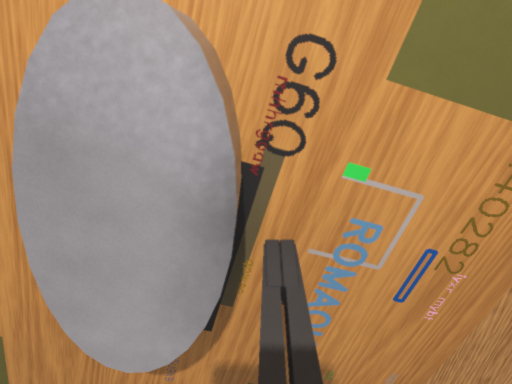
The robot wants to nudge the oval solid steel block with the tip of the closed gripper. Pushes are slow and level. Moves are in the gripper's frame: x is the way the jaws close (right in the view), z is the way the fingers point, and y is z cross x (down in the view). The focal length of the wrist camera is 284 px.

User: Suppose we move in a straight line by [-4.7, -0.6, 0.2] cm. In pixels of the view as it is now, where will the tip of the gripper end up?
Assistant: [170, 237]

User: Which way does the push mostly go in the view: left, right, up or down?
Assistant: left

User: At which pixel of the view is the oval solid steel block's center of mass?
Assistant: [142, 219]

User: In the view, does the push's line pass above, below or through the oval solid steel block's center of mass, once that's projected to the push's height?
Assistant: Through it

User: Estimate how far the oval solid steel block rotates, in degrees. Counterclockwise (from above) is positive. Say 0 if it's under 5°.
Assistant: 0

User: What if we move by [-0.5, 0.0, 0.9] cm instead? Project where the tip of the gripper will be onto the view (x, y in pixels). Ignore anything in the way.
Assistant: [267, 234]

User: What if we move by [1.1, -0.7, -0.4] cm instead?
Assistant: [306, 247]

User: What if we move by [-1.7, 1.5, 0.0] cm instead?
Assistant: [241, 269]

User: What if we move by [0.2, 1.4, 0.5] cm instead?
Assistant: [280, 259]

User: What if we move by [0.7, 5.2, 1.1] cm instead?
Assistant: [286, 290]
